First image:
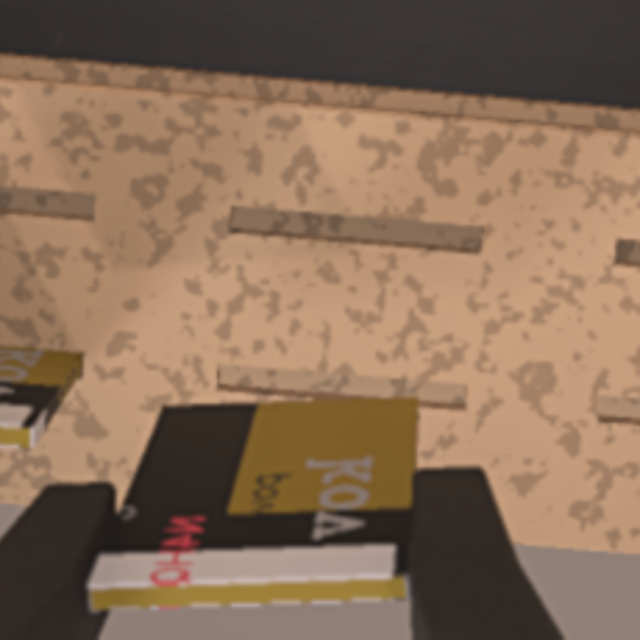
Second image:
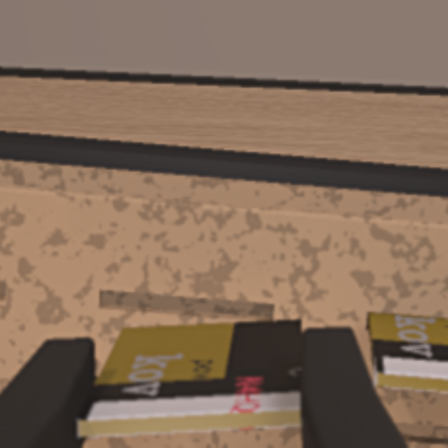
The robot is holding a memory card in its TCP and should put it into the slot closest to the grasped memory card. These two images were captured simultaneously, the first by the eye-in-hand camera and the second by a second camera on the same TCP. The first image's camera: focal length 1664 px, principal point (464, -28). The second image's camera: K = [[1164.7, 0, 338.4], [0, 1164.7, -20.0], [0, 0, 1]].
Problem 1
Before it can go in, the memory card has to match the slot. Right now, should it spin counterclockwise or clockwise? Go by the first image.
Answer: clockwise
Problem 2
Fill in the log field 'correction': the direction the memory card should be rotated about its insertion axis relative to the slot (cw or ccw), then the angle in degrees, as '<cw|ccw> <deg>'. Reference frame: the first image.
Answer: cw 7.3
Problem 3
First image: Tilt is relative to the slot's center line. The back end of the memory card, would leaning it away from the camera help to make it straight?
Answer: No
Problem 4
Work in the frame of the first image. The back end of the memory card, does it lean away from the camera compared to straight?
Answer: Yes
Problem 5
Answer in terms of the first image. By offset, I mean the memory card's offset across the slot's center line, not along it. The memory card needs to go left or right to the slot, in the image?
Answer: Right
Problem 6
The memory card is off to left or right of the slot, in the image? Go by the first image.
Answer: Left
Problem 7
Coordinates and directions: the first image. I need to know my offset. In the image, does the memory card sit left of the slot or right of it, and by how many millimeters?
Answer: Left of it, 4 mm
